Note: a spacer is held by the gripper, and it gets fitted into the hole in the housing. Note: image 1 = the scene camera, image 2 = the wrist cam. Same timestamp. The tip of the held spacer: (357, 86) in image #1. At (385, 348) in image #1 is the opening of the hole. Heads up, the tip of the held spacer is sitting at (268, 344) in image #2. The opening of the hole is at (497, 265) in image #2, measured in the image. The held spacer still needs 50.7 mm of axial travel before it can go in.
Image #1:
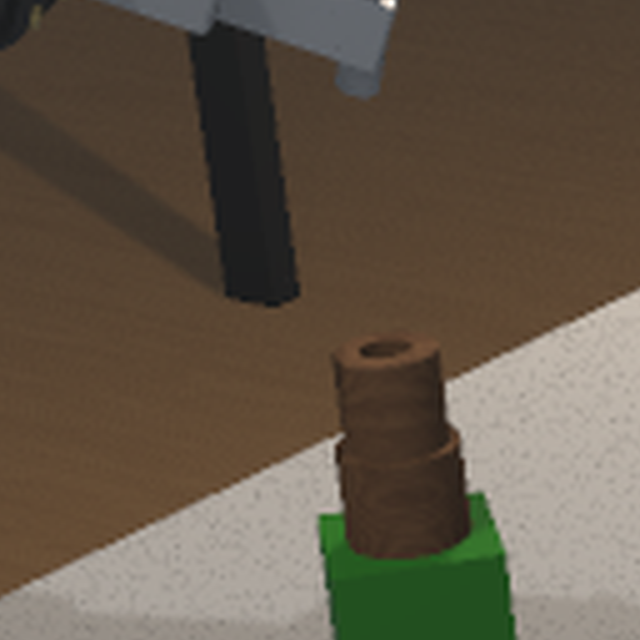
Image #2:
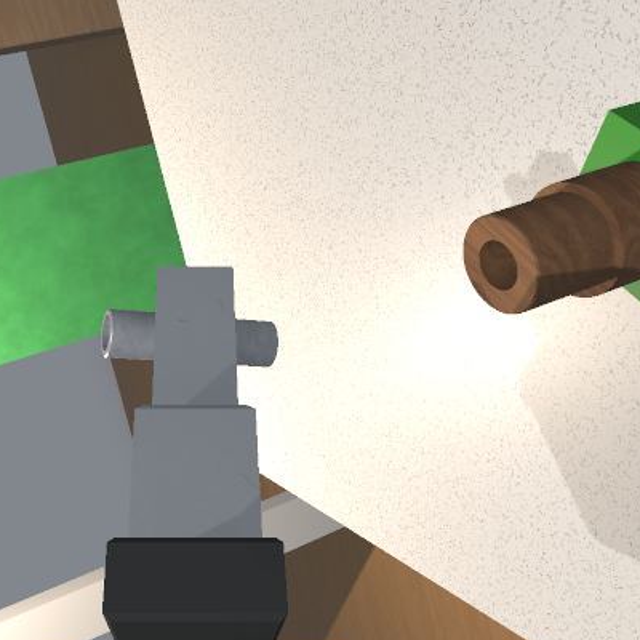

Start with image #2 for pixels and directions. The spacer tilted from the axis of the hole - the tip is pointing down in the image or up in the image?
Down
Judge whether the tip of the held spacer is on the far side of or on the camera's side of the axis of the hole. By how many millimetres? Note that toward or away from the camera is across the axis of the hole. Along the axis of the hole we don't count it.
2.0 mm to the far side
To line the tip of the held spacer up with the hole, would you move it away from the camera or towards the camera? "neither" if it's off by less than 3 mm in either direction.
neither
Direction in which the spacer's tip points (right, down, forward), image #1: [-0.25, 0.79, 0.57]
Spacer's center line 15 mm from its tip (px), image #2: (188, 338)
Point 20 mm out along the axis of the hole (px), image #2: (415, 293)
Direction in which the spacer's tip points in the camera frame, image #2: [0.95, 0.09, 0.31]
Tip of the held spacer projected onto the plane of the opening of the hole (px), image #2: (491, 268)
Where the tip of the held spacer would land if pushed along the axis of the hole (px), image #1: (390, 345)
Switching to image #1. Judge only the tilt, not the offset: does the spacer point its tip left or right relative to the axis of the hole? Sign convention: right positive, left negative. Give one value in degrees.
-16
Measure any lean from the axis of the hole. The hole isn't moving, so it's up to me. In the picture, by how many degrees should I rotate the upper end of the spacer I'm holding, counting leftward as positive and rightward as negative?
16°
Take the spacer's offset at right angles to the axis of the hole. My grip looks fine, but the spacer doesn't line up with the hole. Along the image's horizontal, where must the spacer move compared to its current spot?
To the left of it.
